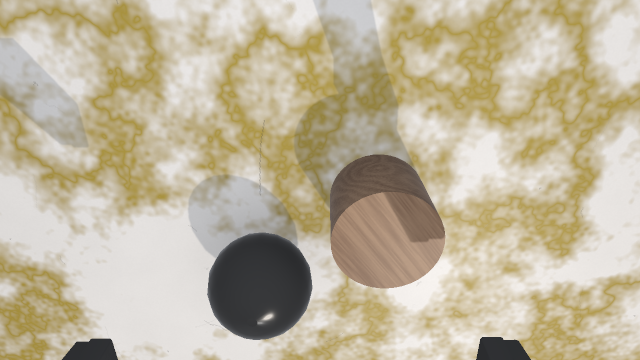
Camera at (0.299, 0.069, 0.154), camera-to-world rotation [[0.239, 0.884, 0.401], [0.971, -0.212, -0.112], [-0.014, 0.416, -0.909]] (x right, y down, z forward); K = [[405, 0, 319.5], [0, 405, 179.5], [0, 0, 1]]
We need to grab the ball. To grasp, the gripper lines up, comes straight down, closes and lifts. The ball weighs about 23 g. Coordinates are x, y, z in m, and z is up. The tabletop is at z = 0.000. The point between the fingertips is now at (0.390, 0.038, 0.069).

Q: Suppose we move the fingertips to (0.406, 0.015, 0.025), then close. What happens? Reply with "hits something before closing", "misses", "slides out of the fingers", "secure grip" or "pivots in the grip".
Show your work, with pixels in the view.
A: Open fingertips: (134, 309) and (384, 308)
Their height above the table: 0.025 m
Way in: clear.
The fingers overlap it by 0.017 m from their tips.
Width at the pads: 0.040 m
Once gripped, the pads press on it about 15° from head-on.
Weight: about 23 g
Center of mass: (260, 284), 0.009 m horizontally from the middle of where it's gripped
The pads can hold that.
Answer: secure grip

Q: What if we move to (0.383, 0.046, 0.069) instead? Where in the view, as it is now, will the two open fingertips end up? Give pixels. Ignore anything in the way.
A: (135, 337) and (503, 335)

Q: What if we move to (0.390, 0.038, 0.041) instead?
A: (156, 293) and (448, 291)
